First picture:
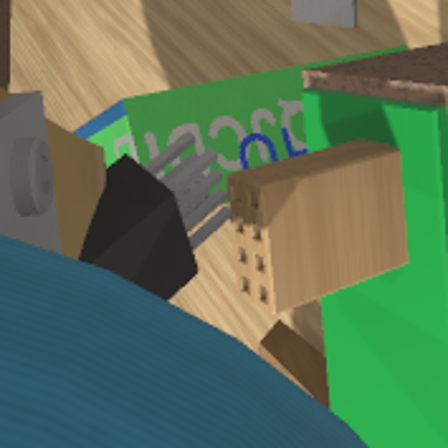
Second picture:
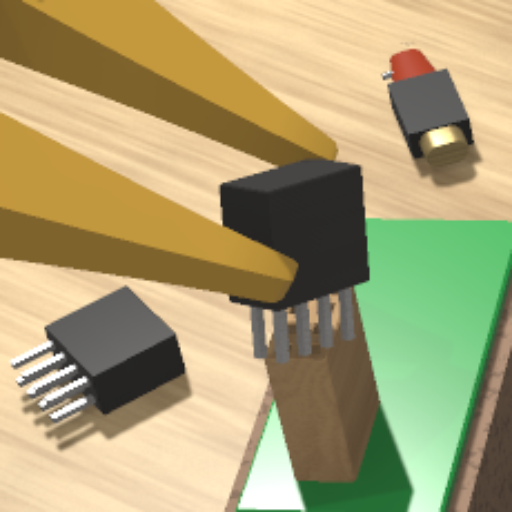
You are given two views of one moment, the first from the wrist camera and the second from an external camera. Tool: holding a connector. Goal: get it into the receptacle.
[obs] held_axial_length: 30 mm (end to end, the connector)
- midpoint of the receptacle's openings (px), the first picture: x=248, y=243
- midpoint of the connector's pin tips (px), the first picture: x=210, y=174
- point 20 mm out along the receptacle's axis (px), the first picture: x=134, y=280
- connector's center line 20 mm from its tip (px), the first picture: x=112, y=258
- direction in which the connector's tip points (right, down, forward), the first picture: [0.71, -0.55, 0.44]
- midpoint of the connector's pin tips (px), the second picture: x=305, y=347
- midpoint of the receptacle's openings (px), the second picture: x=308, y=318
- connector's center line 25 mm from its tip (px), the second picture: x=293, y=202
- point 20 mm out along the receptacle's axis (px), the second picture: x=286, y=228
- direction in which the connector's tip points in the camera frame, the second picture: [0.02, 0.95, 0.30]
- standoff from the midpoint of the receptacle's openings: 4.0 mm
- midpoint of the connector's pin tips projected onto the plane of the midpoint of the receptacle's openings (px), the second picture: x=309, y=365
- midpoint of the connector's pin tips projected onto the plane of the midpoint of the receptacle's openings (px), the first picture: x=232, y=169
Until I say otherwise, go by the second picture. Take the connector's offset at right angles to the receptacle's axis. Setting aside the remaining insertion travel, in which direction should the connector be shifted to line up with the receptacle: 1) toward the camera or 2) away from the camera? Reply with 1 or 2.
2
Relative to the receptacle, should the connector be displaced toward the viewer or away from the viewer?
Away from the viewer
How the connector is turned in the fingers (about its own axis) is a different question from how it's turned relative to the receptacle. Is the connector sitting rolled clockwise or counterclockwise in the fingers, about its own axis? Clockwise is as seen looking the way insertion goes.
clockwise
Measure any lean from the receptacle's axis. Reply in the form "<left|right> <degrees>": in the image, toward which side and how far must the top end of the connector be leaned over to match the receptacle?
left 9
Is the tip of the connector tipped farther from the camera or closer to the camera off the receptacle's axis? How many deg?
closer, 24°
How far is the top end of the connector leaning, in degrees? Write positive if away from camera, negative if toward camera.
+24°
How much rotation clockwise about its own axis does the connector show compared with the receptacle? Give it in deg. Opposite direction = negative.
28
